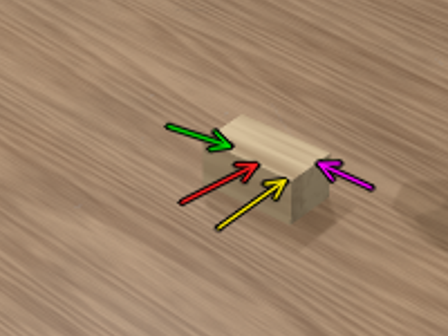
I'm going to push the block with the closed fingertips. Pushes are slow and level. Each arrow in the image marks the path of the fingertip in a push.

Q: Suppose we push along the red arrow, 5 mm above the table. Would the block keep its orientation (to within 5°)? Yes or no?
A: No
